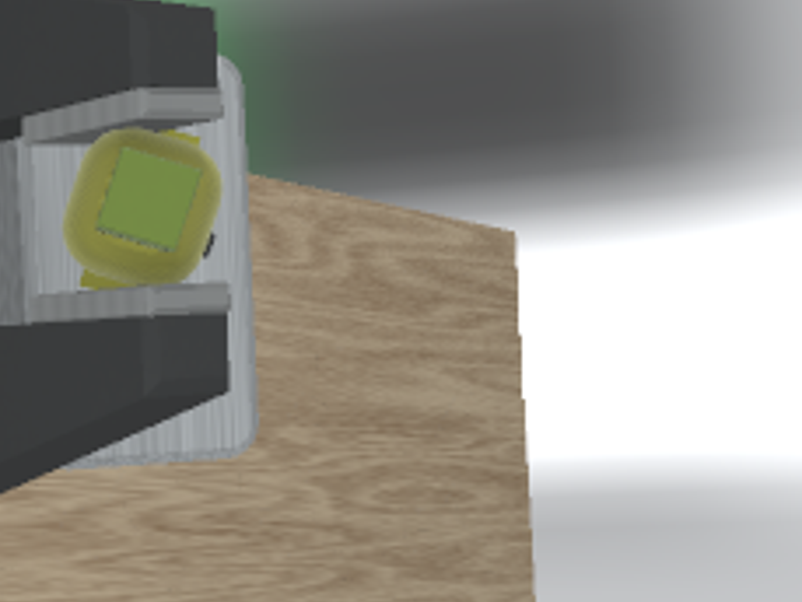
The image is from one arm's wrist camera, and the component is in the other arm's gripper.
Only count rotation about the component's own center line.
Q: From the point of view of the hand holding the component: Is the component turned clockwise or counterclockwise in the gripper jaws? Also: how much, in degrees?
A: Counterclockwise, 21°
